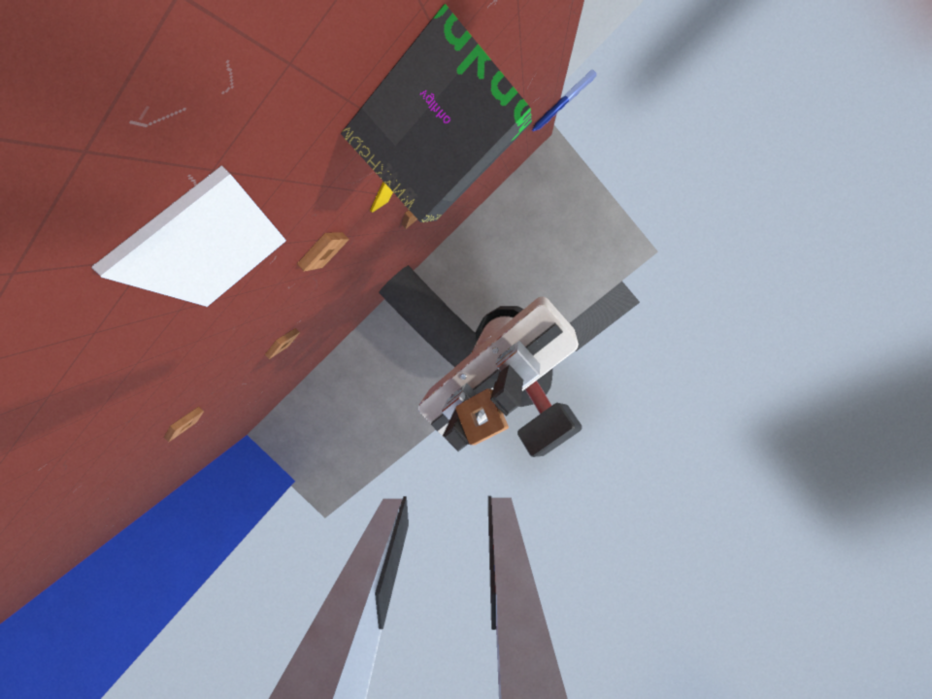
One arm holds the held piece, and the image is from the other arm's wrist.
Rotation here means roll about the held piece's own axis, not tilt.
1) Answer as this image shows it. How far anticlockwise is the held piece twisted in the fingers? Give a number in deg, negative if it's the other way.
-9
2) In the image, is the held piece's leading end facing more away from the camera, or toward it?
toward
